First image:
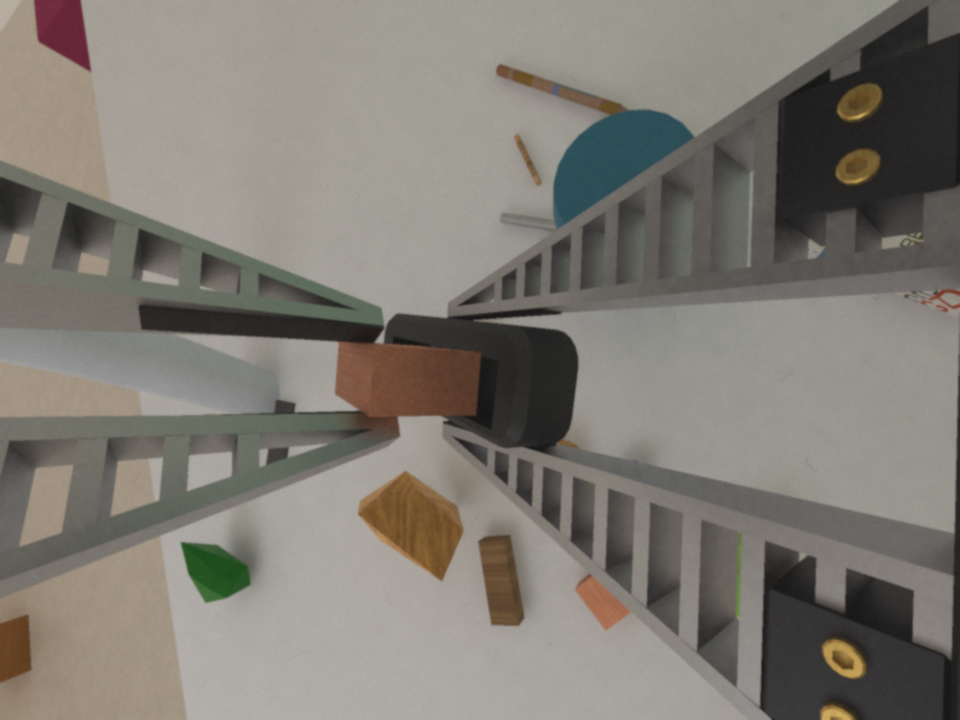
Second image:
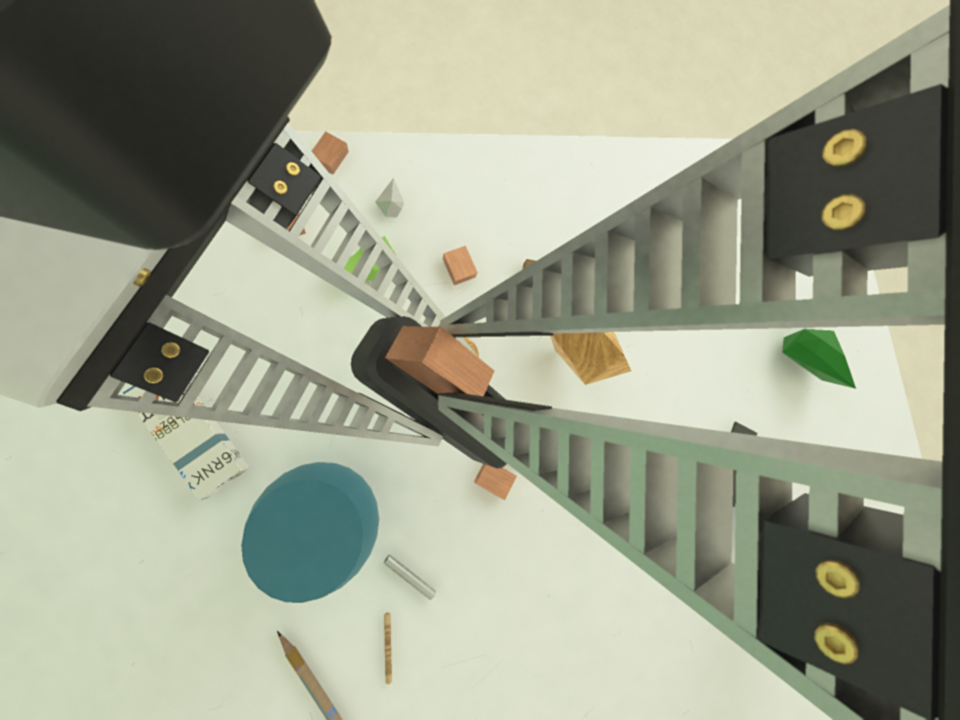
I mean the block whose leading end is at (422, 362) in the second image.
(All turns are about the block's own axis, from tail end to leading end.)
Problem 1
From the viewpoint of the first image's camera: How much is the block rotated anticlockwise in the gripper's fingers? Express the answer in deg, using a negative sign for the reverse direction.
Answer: -30
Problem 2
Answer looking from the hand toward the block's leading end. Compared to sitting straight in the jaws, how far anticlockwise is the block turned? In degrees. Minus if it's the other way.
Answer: -30
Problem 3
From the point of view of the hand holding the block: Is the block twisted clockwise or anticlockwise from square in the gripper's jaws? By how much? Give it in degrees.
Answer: Clockwise, 30 deg
